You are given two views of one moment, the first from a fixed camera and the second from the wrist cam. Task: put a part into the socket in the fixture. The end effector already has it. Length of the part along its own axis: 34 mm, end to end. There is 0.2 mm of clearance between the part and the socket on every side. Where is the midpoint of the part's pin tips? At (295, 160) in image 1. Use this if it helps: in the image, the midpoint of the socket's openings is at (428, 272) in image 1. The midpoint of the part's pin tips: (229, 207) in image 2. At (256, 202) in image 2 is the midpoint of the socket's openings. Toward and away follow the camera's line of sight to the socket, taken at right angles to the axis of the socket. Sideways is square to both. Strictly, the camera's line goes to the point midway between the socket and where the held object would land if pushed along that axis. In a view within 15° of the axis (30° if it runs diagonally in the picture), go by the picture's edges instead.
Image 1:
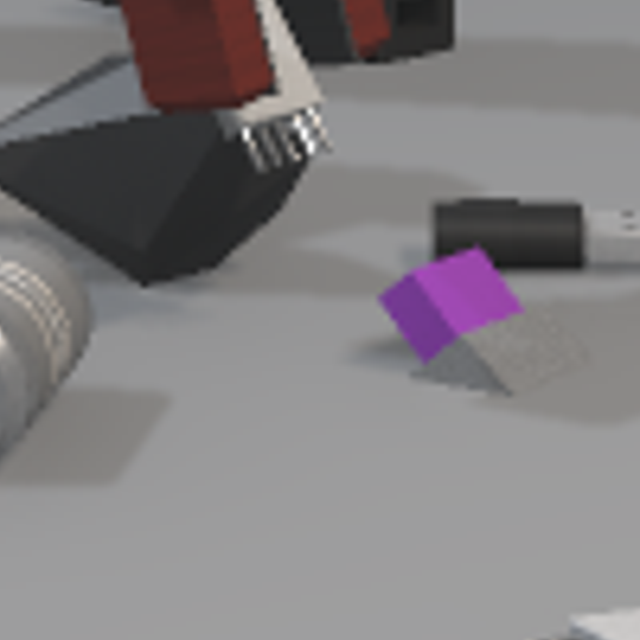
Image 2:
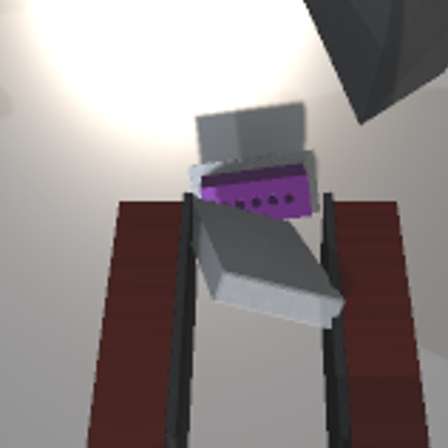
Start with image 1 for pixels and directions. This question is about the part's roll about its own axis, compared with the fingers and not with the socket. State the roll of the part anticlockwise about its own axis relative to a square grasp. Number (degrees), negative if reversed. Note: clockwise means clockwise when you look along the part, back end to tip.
-18
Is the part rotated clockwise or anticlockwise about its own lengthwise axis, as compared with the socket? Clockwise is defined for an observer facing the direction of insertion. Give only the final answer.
clockwise
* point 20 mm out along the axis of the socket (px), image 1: (336, 144)
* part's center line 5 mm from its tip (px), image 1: (279, 127)
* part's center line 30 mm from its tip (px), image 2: (273, 289)
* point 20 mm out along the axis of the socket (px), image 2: (260, 233)
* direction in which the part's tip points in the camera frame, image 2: [-0.18, -0.31, 0.93]
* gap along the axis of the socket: 21.1 mm
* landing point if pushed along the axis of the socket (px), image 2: (229, 177)
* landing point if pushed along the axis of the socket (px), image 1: (391, 295)
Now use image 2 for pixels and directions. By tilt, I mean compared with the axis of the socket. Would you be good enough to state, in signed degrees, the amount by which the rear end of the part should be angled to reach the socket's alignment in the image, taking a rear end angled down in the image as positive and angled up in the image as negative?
-5°
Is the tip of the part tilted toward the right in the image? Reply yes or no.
no
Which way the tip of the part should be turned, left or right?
It should be turned to the right.
